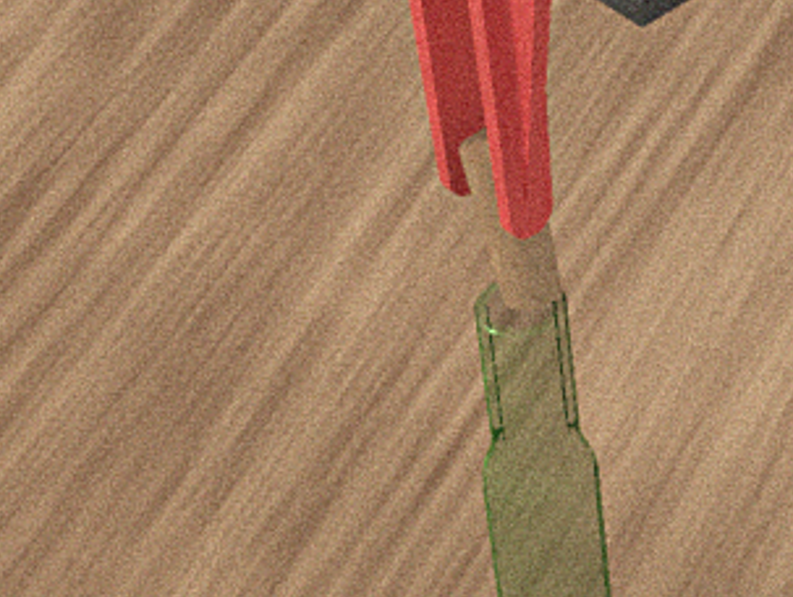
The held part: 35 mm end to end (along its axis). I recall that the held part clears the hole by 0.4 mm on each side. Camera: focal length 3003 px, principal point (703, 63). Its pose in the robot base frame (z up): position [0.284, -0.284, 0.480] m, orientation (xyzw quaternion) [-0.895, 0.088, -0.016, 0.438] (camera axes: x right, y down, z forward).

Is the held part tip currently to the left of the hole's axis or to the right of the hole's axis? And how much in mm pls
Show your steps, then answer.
Tip at (532, 292), hole at (520, 304)
Gap along the axis ≈ 1.2 mm
Pushed straight in, it lands at (533, 297)
Its miss has a component of 13.5 px to the right
Scale that way ≈ 5.13 px/mm
Offset = 13.5 / 5.13 = 2.6 mm
=> 2.6 mm right
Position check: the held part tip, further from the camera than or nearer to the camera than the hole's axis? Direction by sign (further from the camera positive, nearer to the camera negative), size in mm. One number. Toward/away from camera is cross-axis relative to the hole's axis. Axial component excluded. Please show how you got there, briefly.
Tip at (532, 292), hole at (520, 304)
Gap along the axis ≈ 1.2 mm
Pushed straight in, it lands at (533, 297)
Its miss has a component of 5.1 px further from the camera
Scale that way ≈ 3.45 px/mm
Offset = 5.1 / 3.45 = 1.5 mm
=> 1.5
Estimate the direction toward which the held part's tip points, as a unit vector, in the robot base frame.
[0.11, -0.15, -0.98]
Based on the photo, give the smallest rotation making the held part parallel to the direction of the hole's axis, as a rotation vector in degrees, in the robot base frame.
[9, 6, 0]
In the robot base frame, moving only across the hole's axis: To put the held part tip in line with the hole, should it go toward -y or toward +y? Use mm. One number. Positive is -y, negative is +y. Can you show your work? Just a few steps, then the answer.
Move to the right ≈ -2.6 mm, along [1.00, -0.05, 0.00]
Move further from the camera ≈ -1.5 mm, along [0.05, 1.00, 0.00]
y: -2.6 × -0.05 + -1.5 × 1.0 = -1.4 mm
=> 1.4
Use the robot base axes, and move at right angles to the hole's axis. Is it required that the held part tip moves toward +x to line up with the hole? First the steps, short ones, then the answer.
Move to the right ≈ -2.6 mm, along [1.00, -0.05, 0.00]
Move further from the camera ≈ -1.5 mm, along [0.05, 1.00, 0.00]
x: -2.6 × 1.0 + -1.5 × 0.05 = -2.7 mm
=> No
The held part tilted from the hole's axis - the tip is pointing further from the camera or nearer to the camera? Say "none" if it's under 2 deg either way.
Nearer
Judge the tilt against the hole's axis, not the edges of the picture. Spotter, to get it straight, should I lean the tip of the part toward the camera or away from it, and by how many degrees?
Away from the camera, 9°
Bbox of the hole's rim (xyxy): [485, 280, 555, 328]
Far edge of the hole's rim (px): (517, 281)
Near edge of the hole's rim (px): (523, 327)
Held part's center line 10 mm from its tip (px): (522, 251)
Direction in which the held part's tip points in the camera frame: [0.18, 0.85, 0.50]
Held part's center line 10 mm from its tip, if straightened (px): (528, 254)
